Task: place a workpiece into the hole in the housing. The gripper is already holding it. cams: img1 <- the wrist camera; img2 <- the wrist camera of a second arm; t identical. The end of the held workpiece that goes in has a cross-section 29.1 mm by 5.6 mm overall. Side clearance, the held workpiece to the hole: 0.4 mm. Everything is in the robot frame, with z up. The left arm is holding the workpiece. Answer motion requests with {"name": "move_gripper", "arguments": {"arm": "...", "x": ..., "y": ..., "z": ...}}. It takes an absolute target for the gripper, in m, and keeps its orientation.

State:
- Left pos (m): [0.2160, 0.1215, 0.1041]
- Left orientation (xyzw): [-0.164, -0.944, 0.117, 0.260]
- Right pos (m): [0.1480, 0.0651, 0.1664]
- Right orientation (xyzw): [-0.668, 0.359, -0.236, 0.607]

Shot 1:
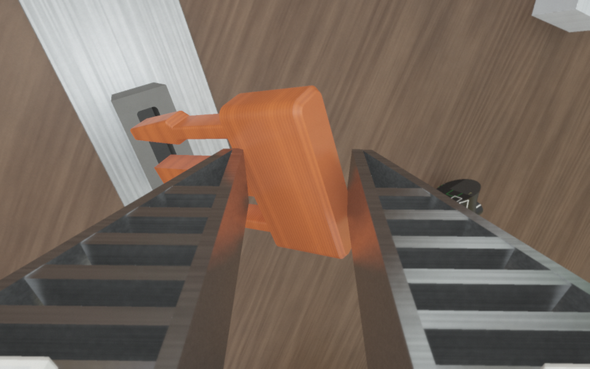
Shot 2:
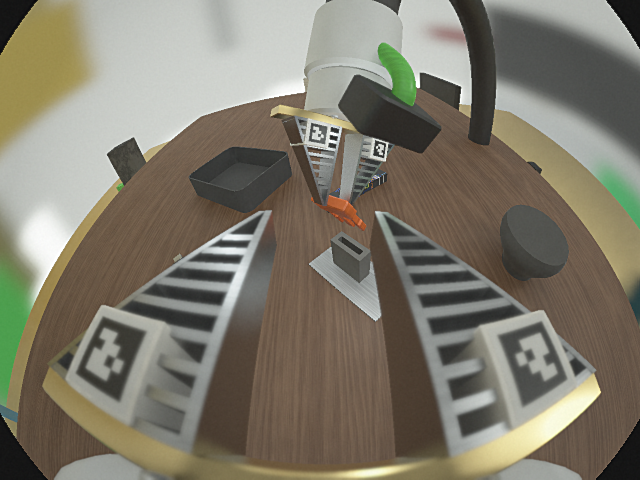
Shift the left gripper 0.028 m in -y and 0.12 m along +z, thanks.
{"name": "move_gripper", "arguments": {"arm": "left", "x": 0.2160, "y": 0.0935, "z": 0.2241}}
